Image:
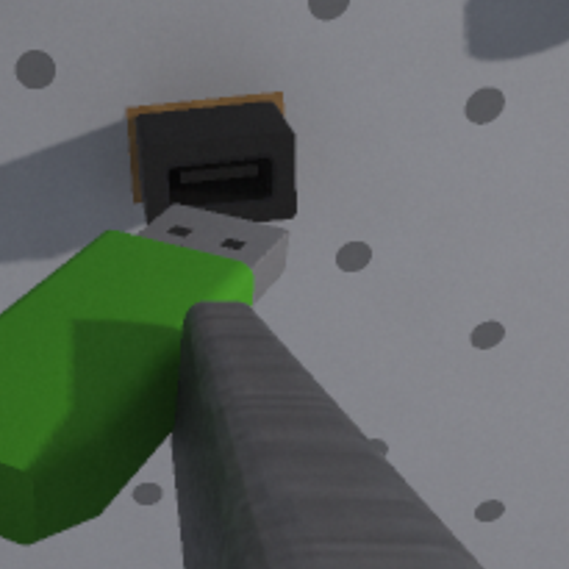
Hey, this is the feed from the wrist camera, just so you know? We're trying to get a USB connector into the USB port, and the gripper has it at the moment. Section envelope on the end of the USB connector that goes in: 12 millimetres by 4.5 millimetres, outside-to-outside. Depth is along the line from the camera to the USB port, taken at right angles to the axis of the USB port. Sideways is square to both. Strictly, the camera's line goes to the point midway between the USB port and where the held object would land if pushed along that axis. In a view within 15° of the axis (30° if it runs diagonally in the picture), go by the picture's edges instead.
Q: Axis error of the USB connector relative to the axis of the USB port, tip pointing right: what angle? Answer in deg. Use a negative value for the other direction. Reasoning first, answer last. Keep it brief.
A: Tip at [229, 236]
30 mm back along its center line: [74, 383]
If it were straight, that would be at [281, 382]
The difference has a component of 196.5 px left
At about 13.35 px/mm, that's 196.5 / 13.35 = 14.7 mm
Its tail end leans asin(14.7 / 30) = 29° that way, so its tip points right
=> 29
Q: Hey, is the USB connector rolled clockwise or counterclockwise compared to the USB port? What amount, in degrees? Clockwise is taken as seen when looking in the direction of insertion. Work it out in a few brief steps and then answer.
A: Across its tip, its midline runs from [172, 223] to [288, 250]
Matched to the USB port, that would run from [172, 230] to [288, 243]
So it's rolled about 7° clockwise
=> 7° clockwise
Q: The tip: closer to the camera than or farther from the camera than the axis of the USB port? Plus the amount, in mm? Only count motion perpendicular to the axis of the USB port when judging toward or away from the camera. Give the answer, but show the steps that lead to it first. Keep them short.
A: Tip at [229, 236], USB port at [220, 183]
Gap along the axis ≈ 32.6 mm
Pushed straight in, it lands at [194, 140]
Its miss has a component of 49.0 px closer to the camera
Scale that way ≈ 7.9 px/mm
Offset = 49.0 / 7.9 = 6.2 mm
=> 6.2 mm closer
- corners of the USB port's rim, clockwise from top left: [167, 167], [271, 157], [271, 198], [170, 208]
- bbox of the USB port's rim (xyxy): [167, 157, 271, 208]
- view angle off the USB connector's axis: 32°
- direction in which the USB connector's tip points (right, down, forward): [0.49, -0.49, 0.72]
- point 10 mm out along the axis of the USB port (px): [230, 210]
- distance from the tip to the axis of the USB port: 6.3 mm
